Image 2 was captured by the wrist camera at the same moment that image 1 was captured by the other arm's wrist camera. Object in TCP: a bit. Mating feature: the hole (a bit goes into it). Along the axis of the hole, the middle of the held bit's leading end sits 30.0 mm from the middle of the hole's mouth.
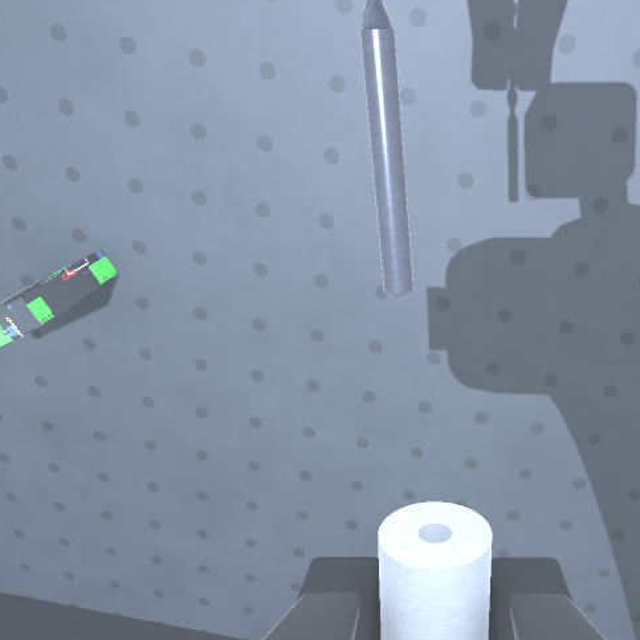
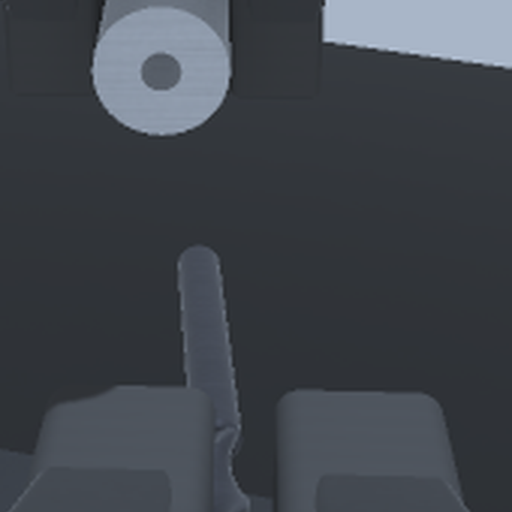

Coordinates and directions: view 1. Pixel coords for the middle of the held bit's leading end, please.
(399, 292)
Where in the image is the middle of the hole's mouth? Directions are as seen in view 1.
(435, 533)
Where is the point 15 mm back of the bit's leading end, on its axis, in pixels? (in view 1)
(388, 163)
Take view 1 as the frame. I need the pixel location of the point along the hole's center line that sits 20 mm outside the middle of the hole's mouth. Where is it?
(435, 388)
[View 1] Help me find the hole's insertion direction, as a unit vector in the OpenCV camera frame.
[0.00, 0.94, 0.35]
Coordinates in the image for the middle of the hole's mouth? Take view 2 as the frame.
(161, 71)
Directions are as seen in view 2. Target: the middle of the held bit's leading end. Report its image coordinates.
(198, 262)
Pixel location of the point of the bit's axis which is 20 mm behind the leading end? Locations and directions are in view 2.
(210, 380)
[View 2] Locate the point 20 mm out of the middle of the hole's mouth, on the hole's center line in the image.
(153, 154)
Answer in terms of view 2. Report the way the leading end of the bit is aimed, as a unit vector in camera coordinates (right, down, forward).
[-0.06, -0.24, 0.97]
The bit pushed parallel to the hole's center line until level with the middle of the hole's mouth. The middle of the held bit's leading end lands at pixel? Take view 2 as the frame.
(202, 121)
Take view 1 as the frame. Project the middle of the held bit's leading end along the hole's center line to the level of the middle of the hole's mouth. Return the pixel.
(402, 508)
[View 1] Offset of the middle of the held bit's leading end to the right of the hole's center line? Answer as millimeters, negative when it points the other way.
-4.2
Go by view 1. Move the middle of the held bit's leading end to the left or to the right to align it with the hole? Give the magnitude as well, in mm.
4.2 mm right
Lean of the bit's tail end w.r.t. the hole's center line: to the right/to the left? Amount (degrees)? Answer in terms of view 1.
4 deg left
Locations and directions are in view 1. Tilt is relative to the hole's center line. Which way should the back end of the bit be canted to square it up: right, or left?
It should be canted right.
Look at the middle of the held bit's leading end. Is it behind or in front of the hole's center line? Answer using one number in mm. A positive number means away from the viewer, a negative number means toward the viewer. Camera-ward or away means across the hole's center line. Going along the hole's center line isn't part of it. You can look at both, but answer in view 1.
5.8
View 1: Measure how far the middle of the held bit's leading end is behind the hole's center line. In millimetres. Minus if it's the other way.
5.8
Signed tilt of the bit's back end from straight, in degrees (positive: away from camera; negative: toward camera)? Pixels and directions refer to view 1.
-4°
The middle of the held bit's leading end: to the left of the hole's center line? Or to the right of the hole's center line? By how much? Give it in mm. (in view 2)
4.7 mm right
